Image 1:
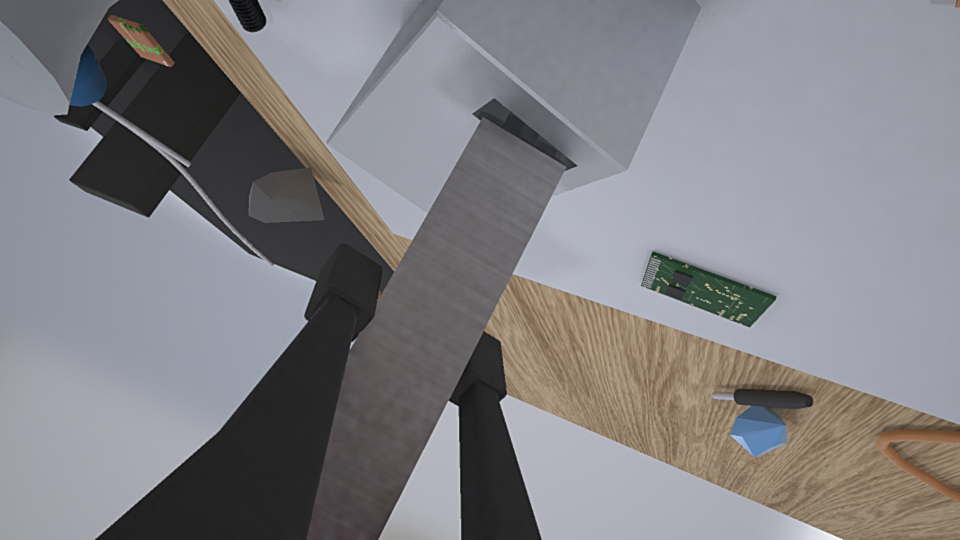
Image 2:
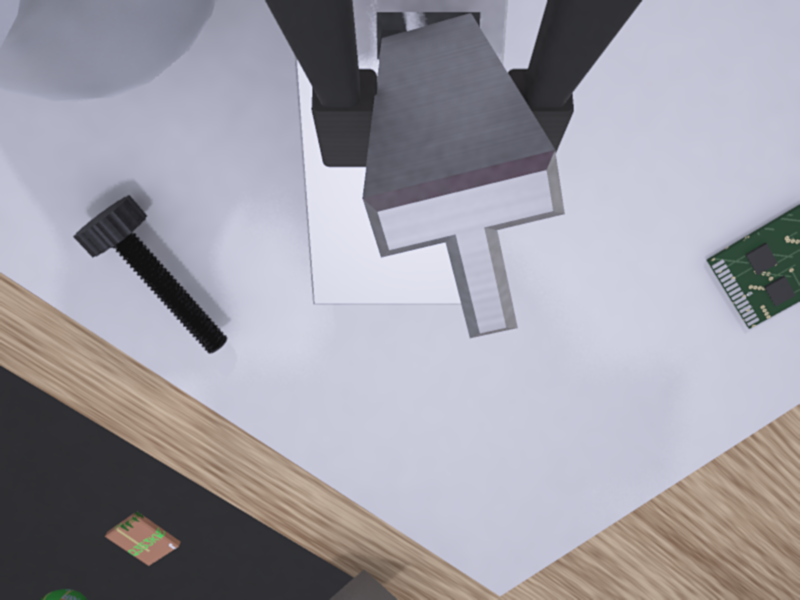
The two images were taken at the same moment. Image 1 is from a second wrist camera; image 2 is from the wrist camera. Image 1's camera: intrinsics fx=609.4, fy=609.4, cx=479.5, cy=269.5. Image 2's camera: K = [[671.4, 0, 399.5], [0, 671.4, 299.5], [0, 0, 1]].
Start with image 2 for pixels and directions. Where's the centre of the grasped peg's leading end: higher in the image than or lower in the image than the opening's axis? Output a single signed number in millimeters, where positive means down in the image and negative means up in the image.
0.8
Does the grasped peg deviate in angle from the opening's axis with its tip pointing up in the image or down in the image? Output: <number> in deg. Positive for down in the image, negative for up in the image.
-1
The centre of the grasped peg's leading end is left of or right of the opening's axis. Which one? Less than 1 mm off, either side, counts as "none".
right
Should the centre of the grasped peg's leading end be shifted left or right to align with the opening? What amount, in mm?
left, 1.8 mm
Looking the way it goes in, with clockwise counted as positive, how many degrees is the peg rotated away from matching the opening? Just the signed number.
-15
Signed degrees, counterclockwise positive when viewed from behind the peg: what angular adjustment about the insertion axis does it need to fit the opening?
-15
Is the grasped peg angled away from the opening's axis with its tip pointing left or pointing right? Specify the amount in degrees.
0 deg
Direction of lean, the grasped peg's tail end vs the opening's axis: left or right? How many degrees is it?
0 deg
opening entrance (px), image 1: [509, 147]
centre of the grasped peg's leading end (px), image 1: [513, 155]
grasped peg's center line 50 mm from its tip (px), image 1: [392, 381]
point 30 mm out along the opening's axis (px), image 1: [440, 276]
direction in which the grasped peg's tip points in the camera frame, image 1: [0.44, -0.85, 0.29]
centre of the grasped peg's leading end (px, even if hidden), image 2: [436, 70]
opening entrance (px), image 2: [427, 66]
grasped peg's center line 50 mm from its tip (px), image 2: [452, 148]
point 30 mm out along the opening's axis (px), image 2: [433, 101]
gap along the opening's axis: 0.3 mm
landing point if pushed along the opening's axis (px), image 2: [436, 69]
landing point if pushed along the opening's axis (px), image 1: [514, 154]
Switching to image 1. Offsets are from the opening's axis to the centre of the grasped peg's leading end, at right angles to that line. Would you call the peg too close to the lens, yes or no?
No
